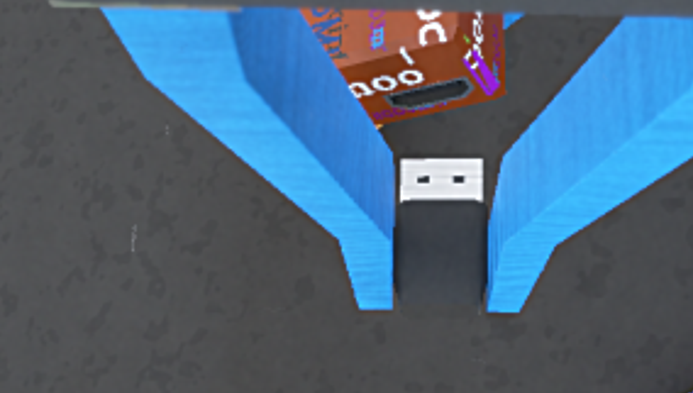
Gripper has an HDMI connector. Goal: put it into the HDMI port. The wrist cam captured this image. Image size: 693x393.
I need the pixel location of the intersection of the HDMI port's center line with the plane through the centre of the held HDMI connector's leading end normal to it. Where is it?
(430, 154)
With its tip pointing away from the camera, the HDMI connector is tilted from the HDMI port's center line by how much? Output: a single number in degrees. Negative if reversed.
1.7
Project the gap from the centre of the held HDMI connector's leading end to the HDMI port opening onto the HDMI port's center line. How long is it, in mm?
11.7 mm
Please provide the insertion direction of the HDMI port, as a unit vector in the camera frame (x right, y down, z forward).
[0.00, -0.95, 0.30]
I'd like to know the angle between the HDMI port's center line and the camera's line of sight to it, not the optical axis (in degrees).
59.5°
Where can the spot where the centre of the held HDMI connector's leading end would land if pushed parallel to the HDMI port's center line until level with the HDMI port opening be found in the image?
(441, 105)
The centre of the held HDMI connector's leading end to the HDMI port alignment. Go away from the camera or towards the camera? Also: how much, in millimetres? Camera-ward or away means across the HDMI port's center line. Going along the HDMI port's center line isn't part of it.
towards, 3.6 mm
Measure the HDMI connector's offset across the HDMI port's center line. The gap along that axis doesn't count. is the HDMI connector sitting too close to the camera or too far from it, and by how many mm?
too far from the camera, 3.6 mm
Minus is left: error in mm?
1.9 mm
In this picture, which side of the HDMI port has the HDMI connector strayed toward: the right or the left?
It has strayed toward the right.
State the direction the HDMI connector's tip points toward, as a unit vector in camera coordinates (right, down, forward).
[0.02, -0.94, 0.33]
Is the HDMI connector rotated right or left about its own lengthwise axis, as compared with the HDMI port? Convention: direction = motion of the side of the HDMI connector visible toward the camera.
right
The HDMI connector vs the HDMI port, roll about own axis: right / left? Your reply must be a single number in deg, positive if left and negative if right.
-20.7
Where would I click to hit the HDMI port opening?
(430, 94)
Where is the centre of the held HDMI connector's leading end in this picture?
(441, 164)
